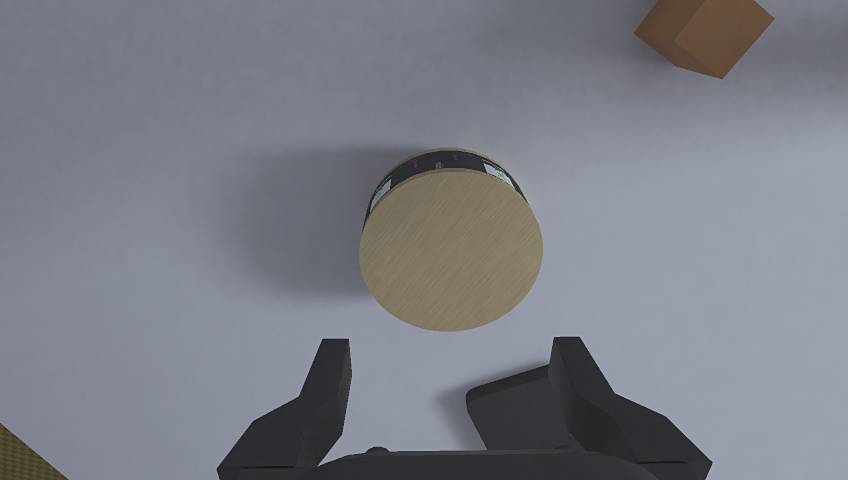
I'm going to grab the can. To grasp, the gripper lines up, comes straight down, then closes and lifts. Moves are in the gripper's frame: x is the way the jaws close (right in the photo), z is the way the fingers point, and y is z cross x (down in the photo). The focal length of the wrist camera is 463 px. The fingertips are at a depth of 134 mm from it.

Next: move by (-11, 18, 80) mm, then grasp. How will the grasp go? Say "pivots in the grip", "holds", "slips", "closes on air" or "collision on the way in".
closes on air
